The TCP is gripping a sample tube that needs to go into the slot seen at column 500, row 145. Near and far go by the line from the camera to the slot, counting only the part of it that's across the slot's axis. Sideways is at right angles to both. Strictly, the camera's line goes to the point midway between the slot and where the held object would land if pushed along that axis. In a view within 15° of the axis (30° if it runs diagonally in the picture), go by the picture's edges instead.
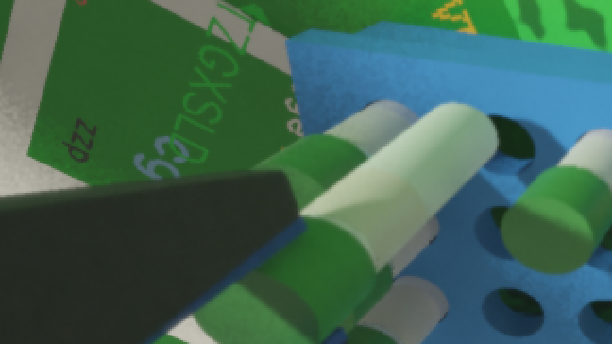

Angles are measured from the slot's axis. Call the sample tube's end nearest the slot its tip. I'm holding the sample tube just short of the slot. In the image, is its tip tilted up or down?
Up
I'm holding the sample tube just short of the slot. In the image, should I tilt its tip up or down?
Down
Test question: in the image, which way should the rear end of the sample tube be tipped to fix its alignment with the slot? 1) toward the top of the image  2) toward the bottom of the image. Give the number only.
1
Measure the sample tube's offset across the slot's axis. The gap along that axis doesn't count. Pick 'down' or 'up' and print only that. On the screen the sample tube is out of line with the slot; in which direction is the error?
up
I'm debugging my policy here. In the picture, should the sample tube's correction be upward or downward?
Downward
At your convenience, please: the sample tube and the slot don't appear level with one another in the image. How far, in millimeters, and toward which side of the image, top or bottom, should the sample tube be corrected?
Toward the bottom, 5.3 mm
